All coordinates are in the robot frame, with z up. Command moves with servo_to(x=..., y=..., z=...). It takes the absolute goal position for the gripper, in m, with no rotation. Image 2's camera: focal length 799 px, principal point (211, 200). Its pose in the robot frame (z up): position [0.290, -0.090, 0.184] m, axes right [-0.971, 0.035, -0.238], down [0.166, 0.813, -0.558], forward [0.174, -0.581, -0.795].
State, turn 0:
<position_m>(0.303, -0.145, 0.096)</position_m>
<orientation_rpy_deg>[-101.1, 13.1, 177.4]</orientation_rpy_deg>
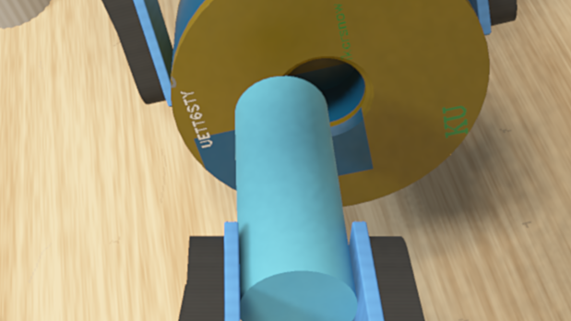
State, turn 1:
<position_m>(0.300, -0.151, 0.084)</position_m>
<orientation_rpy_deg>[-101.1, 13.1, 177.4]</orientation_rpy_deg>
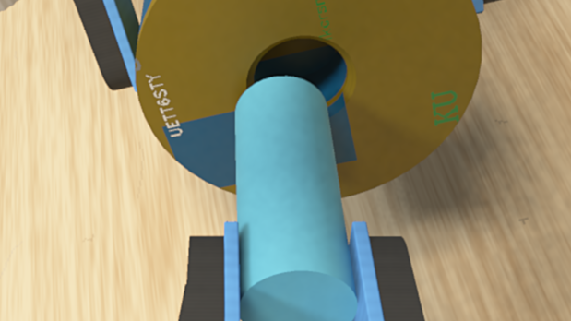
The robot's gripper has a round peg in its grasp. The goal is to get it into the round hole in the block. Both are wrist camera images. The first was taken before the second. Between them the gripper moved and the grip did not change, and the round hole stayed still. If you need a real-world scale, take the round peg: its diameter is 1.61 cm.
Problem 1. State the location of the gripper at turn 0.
(0.303, -0.145, 0.096)
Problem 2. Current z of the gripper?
0.084
